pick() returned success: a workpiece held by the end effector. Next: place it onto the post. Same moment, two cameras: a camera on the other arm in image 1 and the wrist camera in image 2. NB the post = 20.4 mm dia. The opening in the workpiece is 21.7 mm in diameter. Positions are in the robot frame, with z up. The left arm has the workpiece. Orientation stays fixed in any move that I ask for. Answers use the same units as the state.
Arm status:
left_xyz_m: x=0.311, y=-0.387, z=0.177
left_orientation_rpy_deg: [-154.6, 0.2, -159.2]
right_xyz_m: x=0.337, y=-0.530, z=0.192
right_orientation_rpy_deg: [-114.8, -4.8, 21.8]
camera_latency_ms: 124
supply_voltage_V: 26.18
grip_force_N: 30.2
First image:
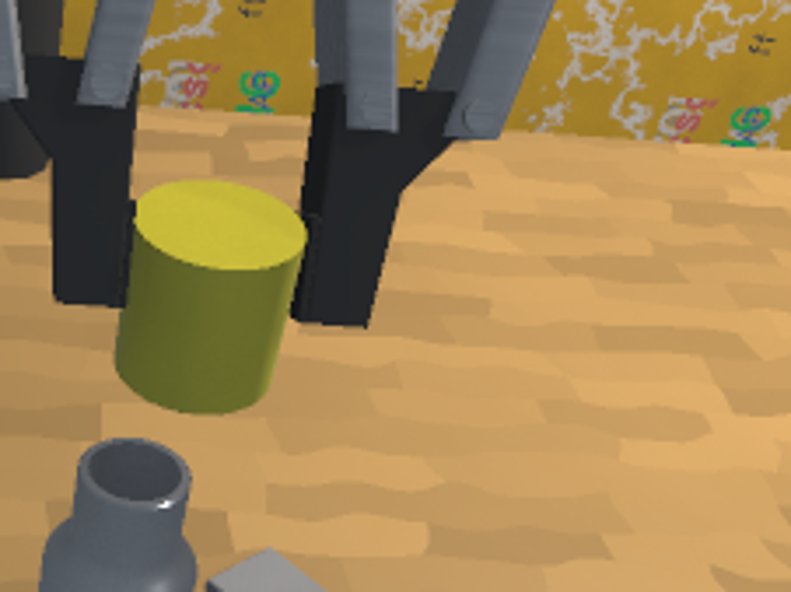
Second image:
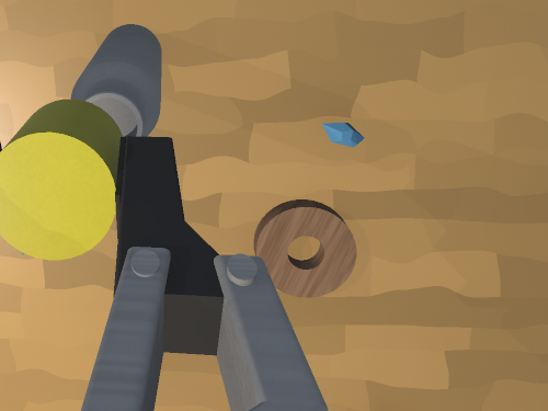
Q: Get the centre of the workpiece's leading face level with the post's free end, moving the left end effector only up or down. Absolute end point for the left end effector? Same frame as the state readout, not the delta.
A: x=0.311, y=-0.387, z=0.154
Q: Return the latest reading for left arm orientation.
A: [-154.6, 0.2, -159.2]
